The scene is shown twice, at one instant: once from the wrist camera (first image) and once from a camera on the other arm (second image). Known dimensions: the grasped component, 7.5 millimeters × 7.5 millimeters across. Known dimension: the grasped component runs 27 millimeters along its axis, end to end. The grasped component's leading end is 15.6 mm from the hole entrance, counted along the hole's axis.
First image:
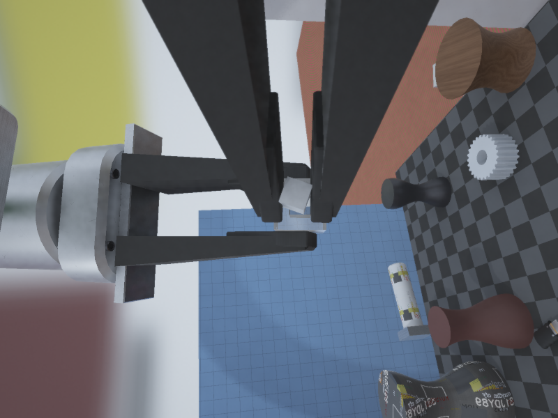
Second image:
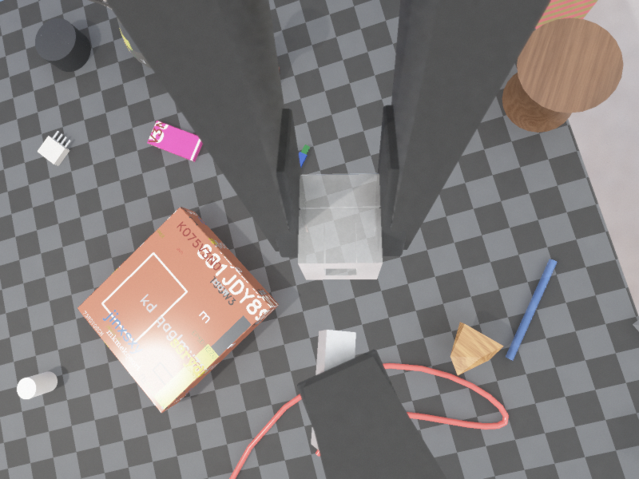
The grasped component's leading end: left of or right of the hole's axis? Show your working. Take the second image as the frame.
Tip at (336, 331), hole at (340, 272)
Gap along the axis ≈ 15.6 mm
Pushed straight in, it lands at (336, 271)
Its miss has a component of 4.1 px left
Scale that way ≈ 3.78 px/mm
Offset = 4.1 / 3.78 = 1.1 mm
Final answer: Left
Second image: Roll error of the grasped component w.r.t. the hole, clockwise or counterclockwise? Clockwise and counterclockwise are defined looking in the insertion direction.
Clockwise
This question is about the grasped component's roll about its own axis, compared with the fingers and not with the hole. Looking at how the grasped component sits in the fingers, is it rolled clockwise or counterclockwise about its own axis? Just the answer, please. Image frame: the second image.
Clockwise
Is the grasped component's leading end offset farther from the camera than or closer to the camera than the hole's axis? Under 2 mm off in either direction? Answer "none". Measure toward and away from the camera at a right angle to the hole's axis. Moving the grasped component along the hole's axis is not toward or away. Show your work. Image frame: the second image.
Tip at (336, 331), hole at (340, 272)
Gap along the axis ≈ 15.6 mm
Pushed straight in, it lands at (336, 271)
Its miss has a component of 0.7 px closer to the camera
Scale that way ≈ 0.79 px/mm
Offset = 0.7 / 0.79 = 0.9 mm
Final answer: none
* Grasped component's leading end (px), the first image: (297, 200)
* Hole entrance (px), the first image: (300, 203)
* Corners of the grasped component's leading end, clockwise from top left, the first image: (290, 187), (310, 194), (303, 214), (283, 207)
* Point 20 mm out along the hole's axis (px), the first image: (299, 195)
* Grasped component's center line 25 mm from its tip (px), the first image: (295, 193)
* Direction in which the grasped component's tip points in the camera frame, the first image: [0.06, 0.06, 1.00]
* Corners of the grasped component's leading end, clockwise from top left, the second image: (318, 331), (326, 329), (355, 332), (346, 333)
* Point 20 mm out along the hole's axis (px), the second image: (341, 349)
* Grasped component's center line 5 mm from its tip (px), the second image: (335, 352)
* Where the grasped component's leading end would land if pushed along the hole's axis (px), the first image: (297, 206)
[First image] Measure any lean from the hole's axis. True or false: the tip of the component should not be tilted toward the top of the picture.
True
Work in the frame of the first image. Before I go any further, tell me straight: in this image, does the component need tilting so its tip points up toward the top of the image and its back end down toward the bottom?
No
